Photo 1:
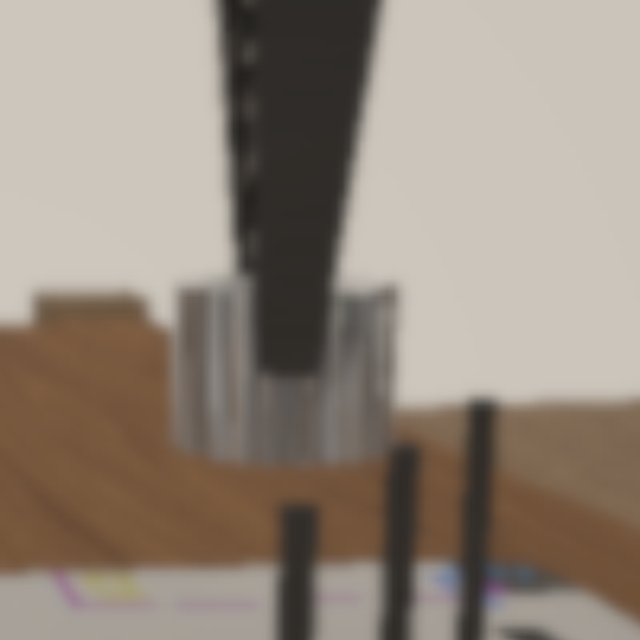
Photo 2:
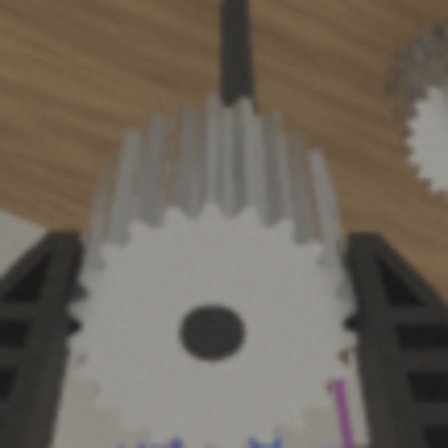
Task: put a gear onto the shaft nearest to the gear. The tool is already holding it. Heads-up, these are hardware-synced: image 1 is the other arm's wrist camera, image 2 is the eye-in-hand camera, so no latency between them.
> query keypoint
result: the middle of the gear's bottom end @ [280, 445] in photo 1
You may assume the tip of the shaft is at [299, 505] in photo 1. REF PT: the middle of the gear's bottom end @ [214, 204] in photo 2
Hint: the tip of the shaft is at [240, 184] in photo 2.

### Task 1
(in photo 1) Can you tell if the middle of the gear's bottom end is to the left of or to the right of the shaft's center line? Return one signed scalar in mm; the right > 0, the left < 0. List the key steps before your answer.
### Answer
Leading end at [280, 445], shaft at [299, 505]
Gap along the axis ≈ 8.7 mm
Pushed straight on, it lands at [278, 510]
Its miss has a component of 20.7 px to the left
Scale that way ≈ 7.74 px/mm
Offset = 20.7 / 7.74 = 2.7 mm
Final answer: -2.7
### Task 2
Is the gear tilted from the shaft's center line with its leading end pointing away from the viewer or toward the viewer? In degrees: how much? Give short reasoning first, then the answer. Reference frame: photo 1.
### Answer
If it were straight, the gear would be seen about 80° from end-on
It's seen about 80° from end-on
Its back end leans 80 - 80 = 0°
Final answer: 0°
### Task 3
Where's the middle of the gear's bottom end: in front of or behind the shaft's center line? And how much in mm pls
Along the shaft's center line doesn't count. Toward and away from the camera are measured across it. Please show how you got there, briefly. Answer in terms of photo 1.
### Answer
Photo 1: leading end at [280, 445], shaft at [299, 505]
Photo 2: leading end at [214, 204], shaft at [240, 184]
Let g be the gap along the axis, d the offset away from photo 1's camera, and s the offset to the right in photo 1
s ≈ -2.7 mm
In photo 1 it looks 7.7 mm out along the axis: 0.98 g + 0.21 d = 7.7
In photo 2 it looks -3.2 mm across the axis (right is positive): 0.99 d - 0.15 s = -3.2
Solving: g = 8.6 mm, d = -3.6 mm
Final answer: 3.6 mm in front
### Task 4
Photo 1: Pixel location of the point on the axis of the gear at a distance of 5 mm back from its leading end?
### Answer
[282, 407]
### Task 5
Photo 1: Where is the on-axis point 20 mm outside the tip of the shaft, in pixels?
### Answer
[304, 355]
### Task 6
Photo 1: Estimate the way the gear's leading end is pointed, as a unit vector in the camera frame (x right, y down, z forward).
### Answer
[0.00, 0.98, 0.21]
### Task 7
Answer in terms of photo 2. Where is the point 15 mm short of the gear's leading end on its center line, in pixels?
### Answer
[213, 291]
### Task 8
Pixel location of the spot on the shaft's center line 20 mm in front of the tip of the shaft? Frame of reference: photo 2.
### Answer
[244, 292]
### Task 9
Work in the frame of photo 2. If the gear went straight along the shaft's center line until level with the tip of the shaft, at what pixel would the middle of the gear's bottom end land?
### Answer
[214, 163]
